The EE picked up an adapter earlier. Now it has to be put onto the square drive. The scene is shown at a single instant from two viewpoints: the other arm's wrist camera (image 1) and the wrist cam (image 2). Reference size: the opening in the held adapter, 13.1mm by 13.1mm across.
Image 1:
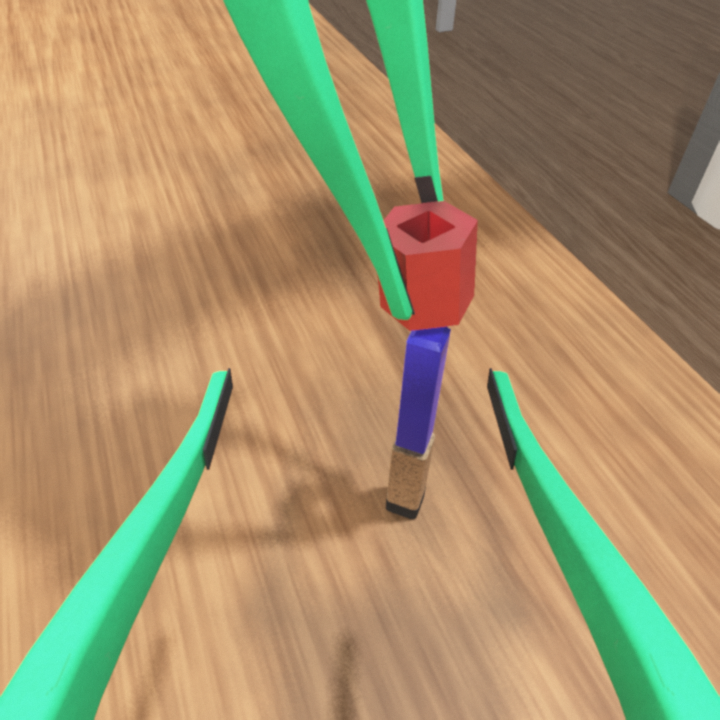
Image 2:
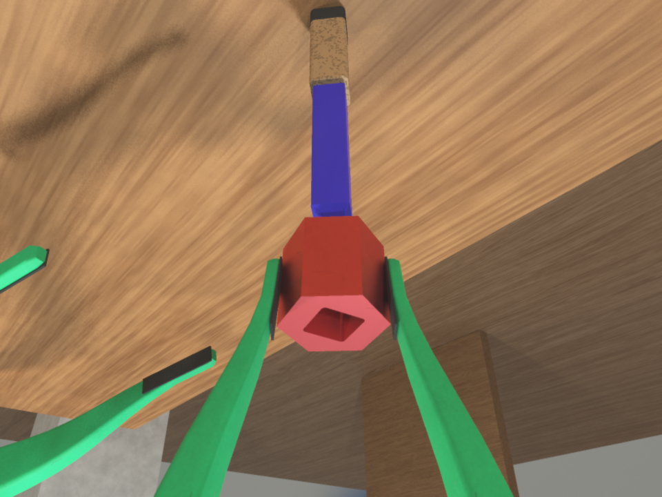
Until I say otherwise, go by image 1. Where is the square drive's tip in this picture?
[429, 331]
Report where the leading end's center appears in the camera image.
[427, 302]
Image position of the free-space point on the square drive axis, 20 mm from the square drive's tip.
[436, 286]
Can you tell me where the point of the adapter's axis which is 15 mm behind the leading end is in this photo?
[426, 264]
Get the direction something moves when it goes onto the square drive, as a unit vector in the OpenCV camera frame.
[-0.02, 0.69, 0.73]
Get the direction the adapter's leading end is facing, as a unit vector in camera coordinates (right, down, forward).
[0.09, 0.72, 0.69]
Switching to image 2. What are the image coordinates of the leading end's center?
[333, 246]
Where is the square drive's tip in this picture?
[332, 220]
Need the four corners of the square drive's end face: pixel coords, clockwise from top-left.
[314, 211], [346, 208], [349, 228], [318, 230]
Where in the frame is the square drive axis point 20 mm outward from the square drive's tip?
[333, 271]
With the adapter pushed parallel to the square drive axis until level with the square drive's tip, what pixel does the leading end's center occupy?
[332, 215]
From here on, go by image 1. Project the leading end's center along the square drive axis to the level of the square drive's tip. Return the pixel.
[423, 328]
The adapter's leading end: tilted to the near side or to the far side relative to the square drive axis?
near side
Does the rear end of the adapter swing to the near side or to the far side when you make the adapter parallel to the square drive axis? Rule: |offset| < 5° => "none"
none
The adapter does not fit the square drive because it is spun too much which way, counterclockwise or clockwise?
clockwise
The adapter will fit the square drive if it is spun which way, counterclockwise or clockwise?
counterclockwise
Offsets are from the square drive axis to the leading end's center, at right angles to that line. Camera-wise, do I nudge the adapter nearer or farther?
nearer
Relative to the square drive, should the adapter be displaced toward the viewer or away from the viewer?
Toward the viewer
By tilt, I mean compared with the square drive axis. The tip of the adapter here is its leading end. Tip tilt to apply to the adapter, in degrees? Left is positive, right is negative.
+7°
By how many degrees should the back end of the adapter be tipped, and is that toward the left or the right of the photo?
7°, toward the right.
